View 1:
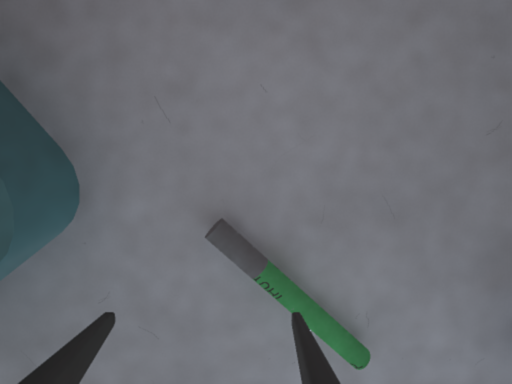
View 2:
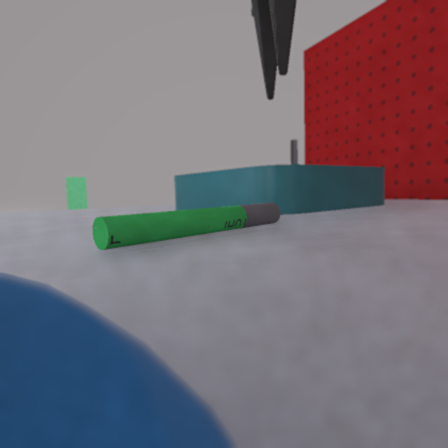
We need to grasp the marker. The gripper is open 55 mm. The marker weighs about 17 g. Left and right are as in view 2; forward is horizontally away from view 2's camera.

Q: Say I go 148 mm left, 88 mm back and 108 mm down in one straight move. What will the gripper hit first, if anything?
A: The table
